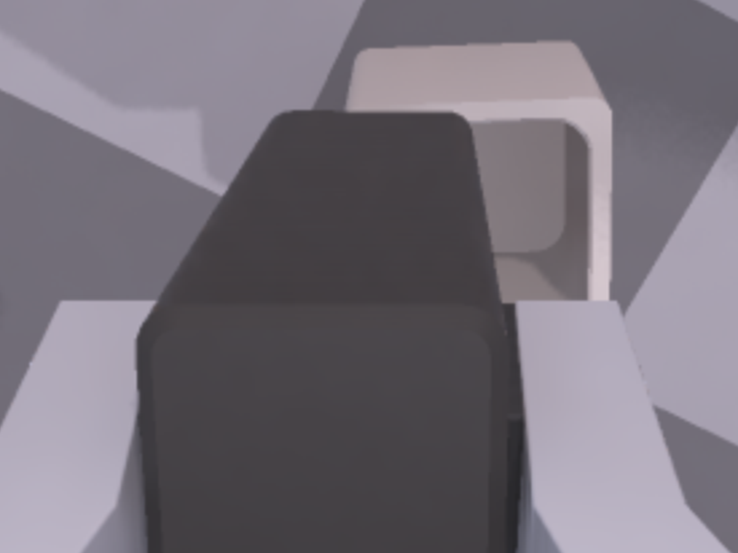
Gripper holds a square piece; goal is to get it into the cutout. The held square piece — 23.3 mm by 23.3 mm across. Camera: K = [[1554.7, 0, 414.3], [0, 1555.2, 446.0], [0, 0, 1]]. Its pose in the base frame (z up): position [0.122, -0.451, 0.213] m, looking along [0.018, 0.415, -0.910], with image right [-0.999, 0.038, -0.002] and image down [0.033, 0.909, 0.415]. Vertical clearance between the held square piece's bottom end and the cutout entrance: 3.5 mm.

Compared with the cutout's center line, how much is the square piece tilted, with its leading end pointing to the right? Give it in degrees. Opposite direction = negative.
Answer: 0

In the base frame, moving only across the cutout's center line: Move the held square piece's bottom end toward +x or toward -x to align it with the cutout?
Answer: -x

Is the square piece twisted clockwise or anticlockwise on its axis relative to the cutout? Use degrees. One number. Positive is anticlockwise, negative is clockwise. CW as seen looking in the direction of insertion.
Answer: -2

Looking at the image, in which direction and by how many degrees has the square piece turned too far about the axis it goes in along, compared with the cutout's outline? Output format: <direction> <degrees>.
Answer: clockwise 2

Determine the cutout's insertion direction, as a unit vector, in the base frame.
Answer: [0.00, 0.00, -1.00]

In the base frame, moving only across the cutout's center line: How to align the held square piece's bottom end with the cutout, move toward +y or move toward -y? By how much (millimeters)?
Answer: 4.0 mm +y

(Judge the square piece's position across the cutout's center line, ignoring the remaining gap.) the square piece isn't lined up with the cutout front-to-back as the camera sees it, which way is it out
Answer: forward, toward the camera

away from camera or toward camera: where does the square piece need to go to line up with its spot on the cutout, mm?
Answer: away from camera, 3.8 mm

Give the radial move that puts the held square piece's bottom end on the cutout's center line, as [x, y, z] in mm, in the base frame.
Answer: [-12.5, 4.0, 0.0]

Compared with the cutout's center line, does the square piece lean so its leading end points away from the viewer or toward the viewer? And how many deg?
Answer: 4 degrees away

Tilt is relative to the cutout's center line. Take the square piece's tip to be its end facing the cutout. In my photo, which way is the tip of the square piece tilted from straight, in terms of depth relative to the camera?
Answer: Away from the camera

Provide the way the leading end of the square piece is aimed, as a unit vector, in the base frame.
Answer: [0.00, 0.07, -1.00]

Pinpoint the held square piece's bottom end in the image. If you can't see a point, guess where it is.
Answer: [370, 212]

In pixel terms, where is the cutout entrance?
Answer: [479, 233]

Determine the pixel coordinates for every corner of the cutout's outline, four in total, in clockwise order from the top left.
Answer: [364, 128], [590, 120], [588, 332], [375, 340]

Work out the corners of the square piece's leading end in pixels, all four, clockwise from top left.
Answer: [276, 119], [462, 120], [460, 300], [281, 300]

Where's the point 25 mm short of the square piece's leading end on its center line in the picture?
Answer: [361, 263]

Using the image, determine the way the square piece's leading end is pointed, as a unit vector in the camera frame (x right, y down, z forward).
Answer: [0.01, -0.35, 0.94]

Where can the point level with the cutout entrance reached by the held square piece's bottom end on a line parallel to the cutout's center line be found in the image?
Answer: [371, 203]

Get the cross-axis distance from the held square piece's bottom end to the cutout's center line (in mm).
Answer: 13.2
